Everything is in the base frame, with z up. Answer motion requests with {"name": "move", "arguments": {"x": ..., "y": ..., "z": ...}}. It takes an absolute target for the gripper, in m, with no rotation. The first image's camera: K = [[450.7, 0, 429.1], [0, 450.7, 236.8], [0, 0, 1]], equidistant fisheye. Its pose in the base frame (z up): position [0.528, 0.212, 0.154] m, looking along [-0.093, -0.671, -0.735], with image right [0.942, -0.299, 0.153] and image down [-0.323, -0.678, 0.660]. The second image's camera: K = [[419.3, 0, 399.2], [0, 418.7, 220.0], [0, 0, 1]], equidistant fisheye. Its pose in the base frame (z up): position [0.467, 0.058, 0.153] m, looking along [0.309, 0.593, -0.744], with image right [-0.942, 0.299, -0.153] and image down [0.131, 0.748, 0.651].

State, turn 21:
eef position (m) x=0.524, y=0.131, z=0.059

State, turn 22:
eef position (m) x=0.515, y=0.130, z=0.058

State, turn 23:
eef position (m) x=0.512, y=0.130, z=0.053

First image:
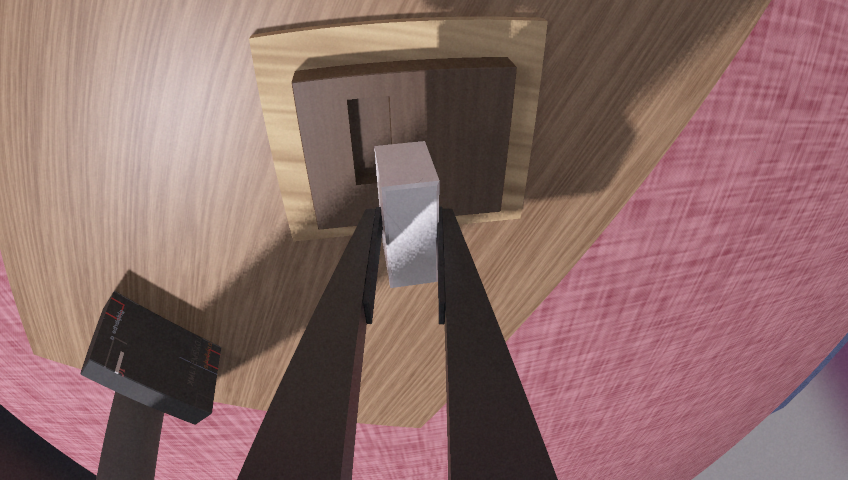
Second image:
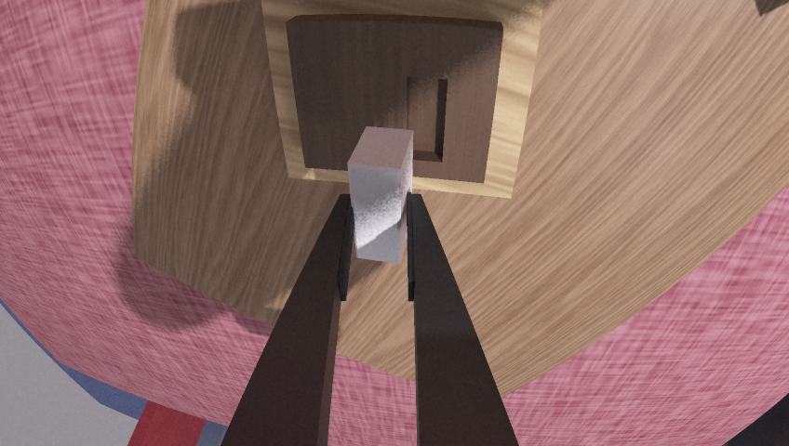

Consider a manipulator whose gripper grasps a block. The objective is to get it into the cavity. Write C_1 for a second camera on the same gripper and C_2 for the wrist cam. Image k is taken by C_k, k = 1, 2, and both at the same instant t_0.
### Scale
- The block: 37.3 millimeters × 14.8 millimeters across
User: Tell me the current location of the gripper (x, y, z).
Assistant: x=0.512, y=0.130, z=0.053
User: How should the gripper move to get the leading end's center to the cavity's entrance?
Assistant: {"name": "move", "arguments": {"x": 0.504, "y": 0.131, "z": 0.016}}
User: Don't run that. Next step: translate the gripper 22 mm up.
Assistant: {"name": "move", "arguments": {"x": 0.512, "y": 0.130, "z": 0.075}}
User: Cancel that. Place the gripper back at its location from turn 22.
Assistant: {"name": "move", "arguments": {"x": 0.515, "y": 0.130, "z": 0.058}}
